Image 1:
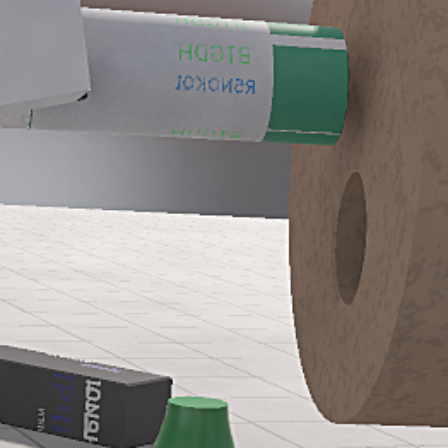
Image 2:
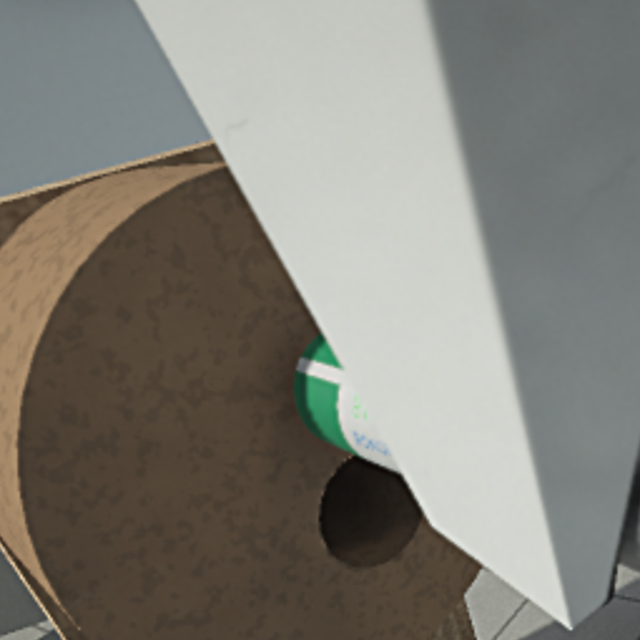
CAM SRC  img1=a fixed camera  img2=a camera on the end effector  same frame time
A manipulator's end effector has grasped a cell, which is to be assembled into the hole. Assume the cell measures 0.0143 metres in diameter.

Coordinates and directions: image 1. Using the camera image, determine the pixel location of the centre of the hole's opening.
(348, 238)
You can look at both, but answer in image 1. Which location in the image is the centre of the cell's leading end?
(336, 87)
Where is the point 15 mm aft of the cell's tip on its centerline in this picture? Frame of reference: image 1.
(215, 79)
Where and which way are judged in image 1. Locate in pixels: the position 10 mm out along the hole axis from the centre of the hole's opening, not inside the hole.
(270, 233)
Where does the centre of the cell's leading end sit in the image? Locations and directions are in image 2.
(346, 385)
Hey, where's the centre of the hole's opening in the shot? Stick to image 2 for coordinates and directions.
(376, 510)
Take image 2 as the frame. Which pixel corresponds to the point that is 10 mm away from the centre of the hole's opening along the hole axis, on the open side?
(420, 530)
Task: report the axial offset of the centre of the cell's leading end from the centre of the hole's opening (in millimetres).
3.1
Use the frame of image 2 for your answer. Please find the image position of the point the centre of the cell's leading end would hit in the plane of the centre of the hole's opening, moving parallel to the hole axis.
(332, 381)
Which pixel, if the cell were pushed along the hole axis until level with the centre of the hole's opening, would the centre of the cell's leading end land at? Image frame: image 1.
(360, 89)
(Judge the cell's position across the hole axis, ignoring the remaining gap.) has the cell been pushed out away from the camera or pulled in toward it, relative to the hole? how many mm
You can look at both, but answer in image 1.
pulled in toward the camera, 0.7 mm
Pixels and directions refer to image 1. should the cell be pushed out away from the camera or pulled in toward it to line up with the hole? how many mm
pushed out away from the camera, 0.7 mm
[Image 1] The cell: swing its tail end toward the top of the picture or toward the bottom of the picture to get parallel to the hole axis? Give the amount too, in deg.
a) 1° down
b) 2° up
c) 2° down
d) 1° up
b
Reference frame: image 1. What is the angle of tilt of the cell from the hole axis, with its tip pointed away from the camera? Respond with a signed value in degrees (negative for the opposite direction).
1
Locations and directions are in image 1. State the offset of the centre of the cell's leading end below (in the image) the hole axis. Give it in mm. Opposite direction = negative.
-18.5
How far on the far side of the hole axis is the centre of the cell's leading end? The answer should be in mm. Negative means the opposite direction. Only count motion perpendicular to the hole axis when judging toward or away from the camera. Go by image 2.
-12.9
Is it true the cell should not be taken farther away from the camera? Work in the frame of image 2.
No
